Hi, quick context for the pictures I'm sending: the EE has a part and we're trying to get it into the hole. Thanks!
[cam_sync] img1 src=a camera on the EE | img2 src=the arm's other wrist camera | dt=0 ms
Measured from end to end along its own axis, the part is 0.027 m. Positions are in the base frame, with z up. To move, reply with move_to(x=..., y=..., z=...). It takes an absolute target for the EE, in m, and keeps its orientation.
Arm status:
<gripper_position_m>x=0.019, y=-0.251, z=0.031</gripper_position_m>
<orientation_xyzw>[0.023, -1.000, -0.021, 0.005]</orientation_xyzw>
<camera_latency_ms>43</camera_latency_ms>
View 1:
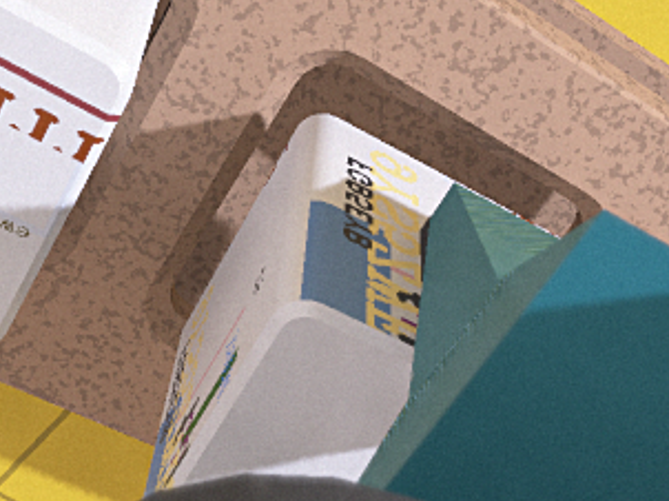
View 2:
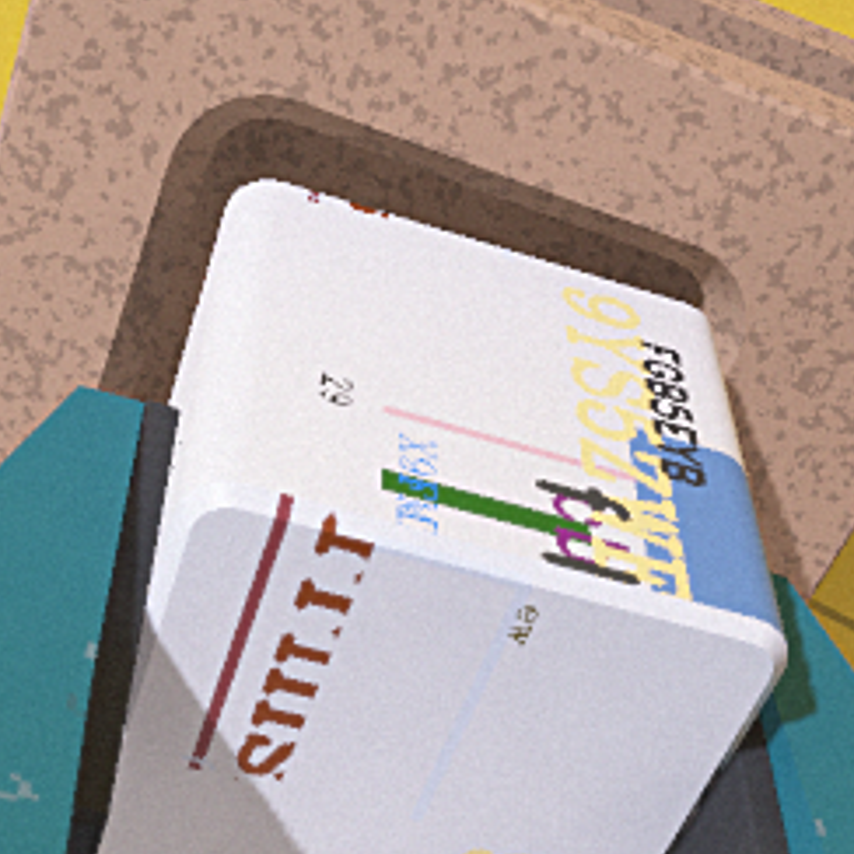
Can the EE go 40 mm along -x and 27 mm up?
move_to(x=-0.021, y=-0.251, z=0.058)
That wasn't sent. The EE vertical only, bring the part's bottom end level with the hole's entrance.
move_to(x=0.019, y=-0.251, z=0.029)
